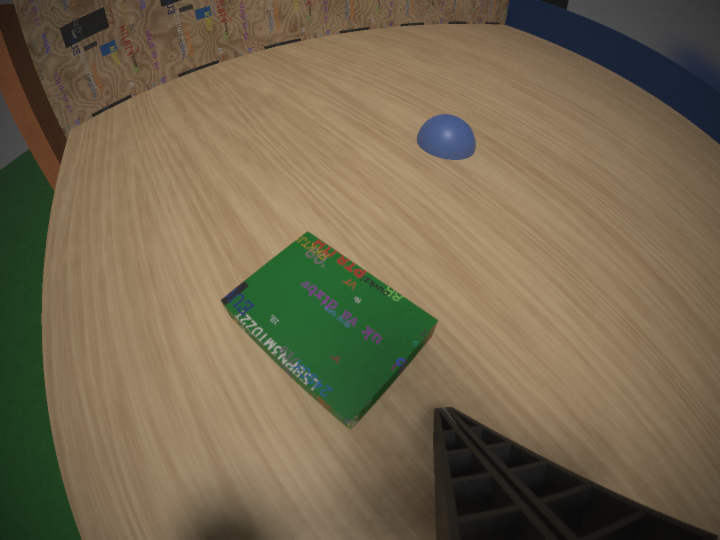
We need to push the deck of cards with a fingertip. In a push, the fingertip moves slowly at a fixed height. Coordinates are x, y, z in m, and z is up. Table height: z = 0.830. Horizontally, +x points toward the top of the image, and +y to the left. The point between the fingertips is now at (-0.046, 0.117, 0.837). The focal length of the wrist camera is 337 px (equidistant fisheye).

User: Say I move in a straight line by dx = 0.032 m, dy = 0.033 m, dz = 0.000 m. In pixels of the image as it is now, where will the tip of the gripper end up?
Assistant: (366, 359)

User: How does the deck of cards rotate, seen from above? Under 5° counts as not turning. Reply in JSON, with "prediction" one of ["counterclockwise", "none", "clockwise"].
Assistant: {"prediction": "none"}

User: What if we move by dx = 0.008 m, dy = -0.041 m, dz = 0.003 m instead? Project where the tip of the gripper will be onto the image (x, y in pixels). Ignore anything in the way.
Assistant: (525, 396)

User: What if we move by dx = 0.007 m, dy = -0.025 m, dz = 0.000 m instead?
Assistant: (493, 405)

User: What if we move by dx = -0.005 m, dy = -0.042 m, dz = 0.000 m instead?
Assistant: (530, 424)

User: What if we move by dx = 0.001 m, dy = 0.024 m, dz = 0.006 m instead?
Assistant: (387, 422)
